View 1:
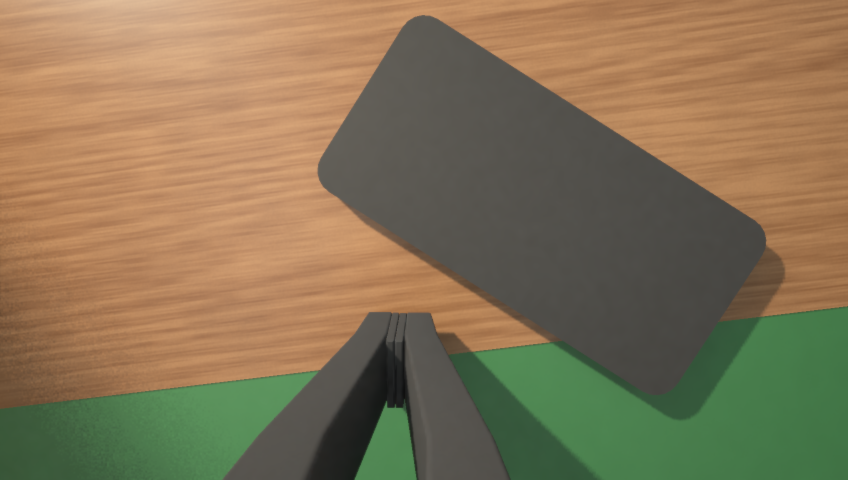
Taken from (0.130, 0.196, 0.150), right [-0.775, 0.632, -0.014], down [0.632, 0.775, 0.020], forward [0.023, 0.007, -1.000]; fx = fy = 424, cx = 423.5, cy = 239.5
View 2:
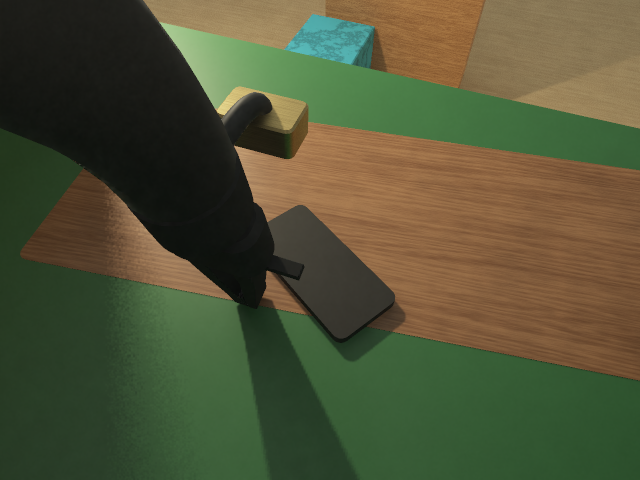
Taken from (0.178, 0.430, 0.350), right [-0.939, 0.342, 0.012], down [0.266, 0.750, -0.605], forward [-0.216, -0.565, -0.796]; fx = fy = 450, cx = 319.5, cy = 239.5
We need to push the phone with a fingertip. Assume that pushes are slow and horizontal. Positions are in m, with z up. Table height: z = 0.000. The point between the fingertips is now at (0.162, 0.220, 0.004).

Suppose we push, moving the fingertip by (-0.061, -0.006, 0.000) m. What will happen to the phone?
It slides along with almost no turn.
